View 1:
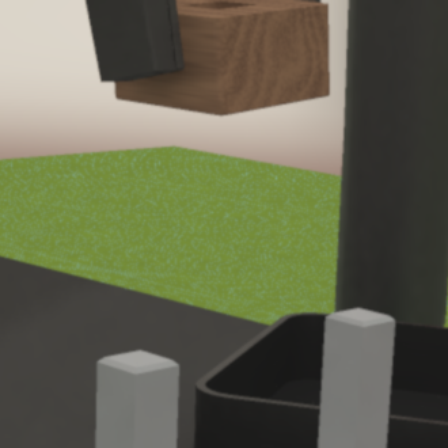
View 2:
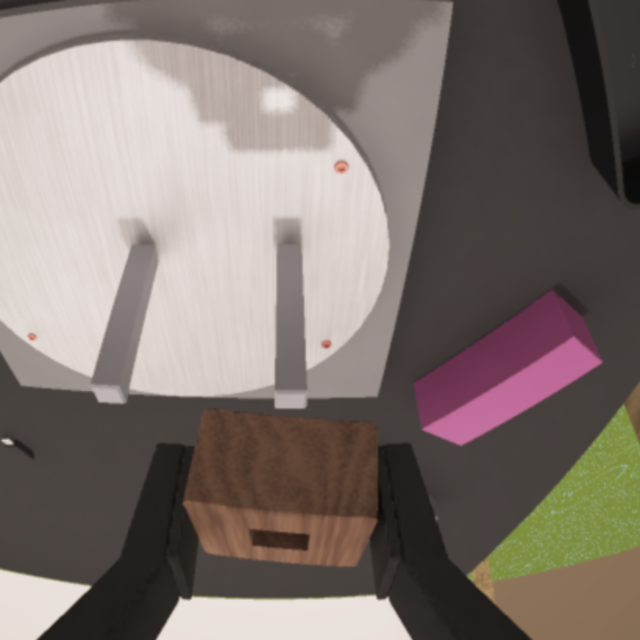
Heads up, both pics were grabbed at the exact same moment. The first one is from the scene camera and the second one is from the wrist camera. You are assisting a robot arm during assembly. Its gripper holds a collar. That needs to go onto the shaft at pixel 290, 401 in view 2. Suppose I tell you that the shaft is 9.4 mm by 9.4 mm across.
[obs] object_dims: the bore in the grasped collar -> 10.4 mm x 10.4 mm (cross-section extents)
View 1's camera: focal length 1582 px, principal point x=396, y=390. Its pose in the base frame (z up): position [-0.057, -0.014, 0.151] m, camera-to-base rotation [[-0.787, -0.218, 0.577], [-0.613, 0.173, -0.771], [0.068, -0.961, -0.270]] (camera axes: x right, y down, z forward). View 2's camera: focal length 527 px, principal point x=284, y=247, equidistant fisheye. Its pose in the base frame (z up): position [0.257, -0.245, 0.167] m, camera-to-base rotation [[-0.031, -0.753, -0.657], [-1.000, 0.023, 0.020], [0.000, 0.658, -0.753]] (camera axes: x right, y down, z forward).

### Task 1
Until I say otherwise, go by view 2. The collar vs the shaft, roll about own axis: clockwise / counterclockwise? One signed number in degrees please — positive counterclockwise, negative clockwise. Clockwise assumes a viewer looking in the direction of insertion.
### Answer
0.0

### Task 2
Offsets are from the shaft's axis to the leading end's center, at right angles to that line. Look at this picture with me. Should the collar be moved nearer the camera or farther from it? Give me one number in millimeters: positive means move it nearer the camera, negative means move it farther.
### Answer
-38 mm

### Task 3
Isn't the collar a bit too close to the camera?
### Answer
Yes

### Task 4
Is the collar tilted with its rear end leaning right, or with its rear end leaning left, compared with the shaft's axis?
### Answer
Left

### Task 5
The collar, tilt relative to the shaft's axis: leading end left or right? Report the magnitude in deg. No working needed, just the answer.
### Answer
5.7° right

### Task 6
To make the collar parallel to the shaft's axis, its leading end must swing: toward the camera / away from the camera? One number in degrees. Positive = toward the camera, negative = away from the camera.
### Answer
0.4

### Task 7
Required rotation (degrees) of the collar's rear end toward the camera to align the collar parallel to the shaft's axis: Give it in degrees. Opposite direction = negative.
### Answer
-0.4
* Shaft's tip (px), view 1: x=360, y=314
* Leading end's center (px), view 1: x=223, y=97
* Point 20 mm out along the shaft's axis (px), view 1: x=367, y=210
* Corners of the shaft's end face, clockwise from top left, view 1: x=331, y=313, x=358, y=308, x=389, y=316, x=362, y=321
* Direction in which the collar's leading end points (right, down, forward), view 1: [0.00, 0.94, 0.34]
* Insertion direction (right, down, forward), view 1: [-0.07, 0.96, 0.27]
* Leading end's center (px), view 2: x=289, y=455
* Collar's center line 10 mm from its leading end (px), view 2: x=284, y=501
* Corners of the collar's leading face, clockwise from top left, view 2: x=202, y=406, x=378, y=421, x=358, y=490, x=219, y=478
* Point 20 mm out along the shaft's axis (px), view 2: x=291, y=462
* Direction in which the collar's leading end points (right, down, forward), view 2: [0.10, -0.65, 0.75]
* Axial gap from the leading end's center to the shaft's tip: 37 mm
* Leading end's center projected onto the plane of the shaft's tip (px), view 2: x=288, y=316
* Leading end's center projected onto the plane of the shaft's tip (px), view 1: x=216, y=278

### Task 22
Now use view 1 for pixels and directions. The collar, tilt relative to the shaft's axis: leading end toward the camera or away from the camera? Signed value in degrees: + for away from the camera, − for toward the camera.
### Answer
4.0
